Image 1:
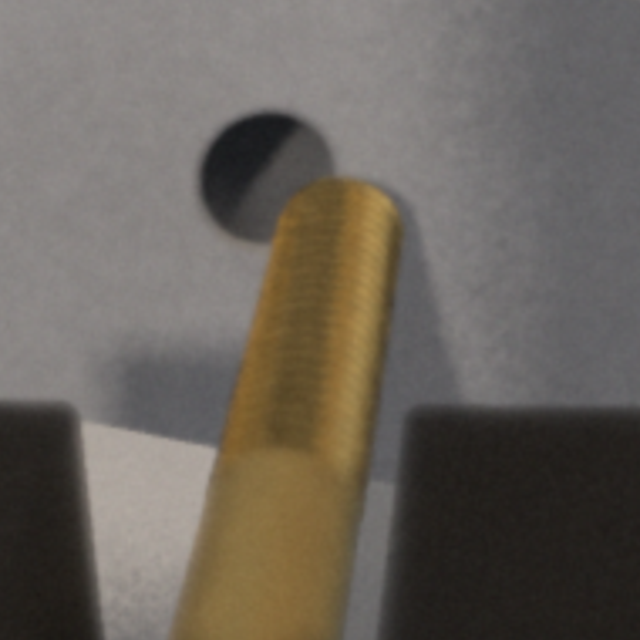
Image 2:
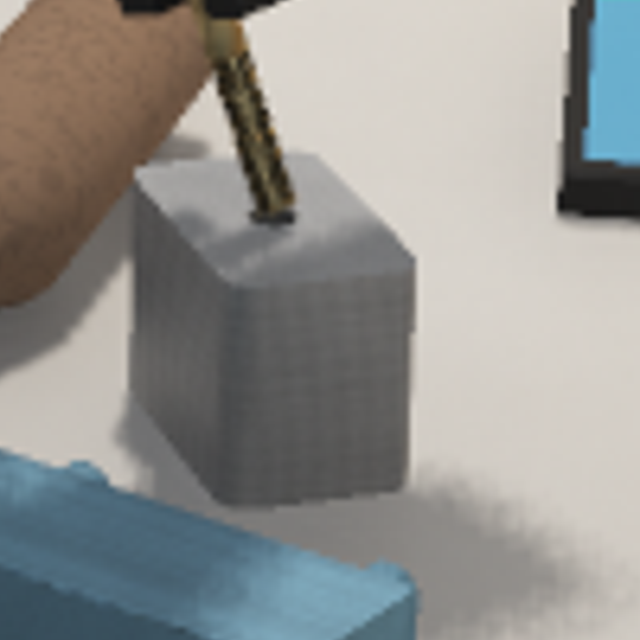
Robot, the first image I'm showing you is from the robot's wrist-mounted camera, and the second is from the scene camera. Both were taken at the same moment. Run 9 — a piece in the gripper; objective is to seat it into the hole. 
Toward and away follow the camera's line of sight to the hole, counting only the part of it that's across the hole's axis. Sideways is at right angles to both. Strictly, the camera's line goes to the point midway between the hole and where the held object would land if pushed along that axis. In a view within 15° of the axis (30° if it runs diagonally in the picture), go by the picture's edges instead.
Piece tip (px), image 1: (341, 229)
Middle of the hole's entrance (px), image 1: (269, 181)
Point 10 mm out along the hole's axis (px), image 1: (303, 245)
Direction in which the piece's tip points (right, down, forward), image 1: [0.02, -0.42, 0.91]
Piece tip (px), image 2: (276, 207)
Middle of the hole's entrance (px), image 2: (272, 215)
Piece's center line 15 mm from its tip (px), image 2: (243, 102)
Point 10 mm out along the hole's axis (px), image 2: (274, 145)
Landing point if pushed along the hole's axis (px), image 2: (275, 225)
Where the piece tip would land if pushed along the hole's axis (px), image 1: (331, 212)
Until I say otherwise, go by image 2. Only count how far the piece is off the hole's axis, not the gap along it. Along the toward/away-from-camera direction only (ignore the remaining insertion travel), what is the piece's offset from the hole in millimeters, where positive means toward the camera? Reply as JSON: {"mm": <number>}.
{"mm": 3.5}
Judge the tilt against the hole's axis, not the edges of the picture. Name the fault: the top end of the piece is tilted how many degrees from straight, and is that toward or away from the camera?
6 degrees away from the camera
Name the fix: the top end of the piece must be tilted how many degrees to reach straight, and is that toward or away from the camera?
6 degrees toward the camera
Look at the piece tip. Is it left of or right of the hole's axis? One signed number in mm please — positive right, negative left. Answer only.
0.5
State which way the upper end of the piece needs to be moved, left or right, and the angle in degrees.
Right, 19 degrees
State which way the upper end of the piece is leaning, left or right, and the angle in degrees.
Left, 19 degrees
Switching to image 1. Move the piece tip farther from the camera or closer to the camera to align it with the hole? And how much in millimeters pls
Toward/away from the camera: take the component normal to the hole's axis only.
3.0 mm closer
